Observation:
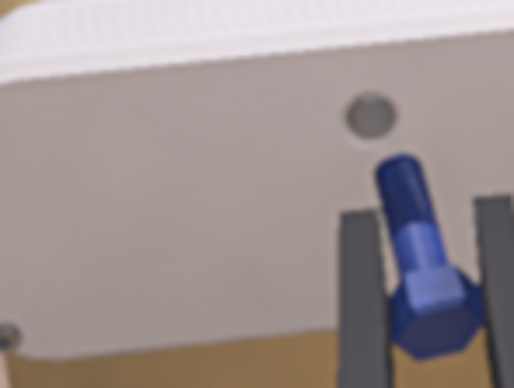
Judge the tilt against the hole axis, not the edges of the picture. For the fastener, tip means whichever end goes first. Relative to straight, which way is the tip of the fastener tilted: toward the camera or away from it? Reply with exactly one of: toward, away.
toward
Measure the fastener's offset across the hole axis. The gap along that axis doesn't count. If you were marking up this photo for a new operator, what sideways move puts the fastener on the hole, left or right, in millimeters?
Left, 2.8 mm
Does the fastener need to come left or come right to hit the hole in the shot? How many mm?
Left, 2.8 mm
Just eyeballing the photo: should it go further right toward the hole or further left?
It should go further left.
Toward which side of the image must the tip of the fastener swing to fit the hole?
Right
